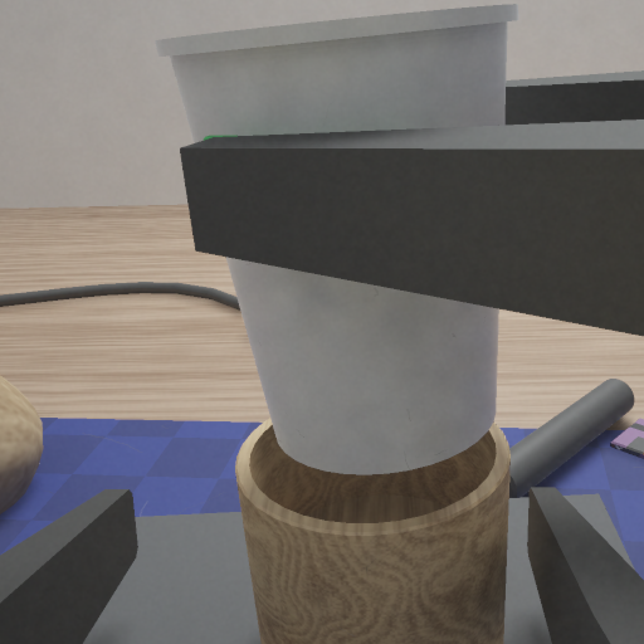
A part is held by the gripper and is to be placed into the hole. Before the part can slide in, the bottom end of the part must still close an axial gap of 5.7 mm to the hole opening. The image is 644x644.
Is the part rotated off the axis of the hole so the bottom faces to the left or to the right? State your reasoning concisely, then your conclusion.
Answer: Bottom at (385, 414)
50 mm back along its center line: (350, 121)
If it were straight, that would be at (372, 120)
The difference has a component of 22.0 px to the left
At about 6.7 px/mm, that's 22.0 / 6.7 = 3.3 mm
Its top leans asin(3.3 / 50) = 4° that way, so its bottom points to the right
Answer: Right
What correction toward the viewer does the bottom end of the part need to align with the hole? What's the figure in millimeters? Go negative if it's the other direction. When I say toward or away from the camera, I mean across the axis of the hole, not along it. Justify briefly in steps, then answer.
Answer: Bottom at (385, 414), hole at (373, 448)
Gap along the axis ≈ 5.7 mm
Pushed straight in, it lands at (386, 442)
Its miss has a component of 5.2 px away from the viewer
Scale that way ≈ 2.89 px/mm
Offset = 5.2 / 2.89 = 1.8 mm
Answer: 1.8
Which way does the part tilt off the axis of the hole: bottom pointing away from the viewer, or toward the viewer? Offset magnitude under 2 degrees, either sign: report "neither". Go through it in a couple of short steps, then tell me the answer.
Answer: Bottom at (385, 414)
50 mm back along its center line: (350, 121)
If it were straight, that would be at (372, 120)
The difference has a component of 0.9 px away from the viewer
At about 0.86 px/mm, that's 0.9 / 0.86 = 1.0 mm
Its top leans asin(1.0 / 50) = 1° that way, so its bottom points toward the viewer
Answer: neither
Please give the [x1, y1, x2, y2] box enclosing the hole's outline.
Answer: [249, 392, 496, 523]
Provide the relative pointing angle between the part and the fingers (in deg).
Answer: 94 degrees
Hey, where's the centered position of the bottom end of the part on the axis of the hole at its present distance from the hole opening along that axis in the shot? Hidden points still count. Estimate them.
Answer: (371, 420)
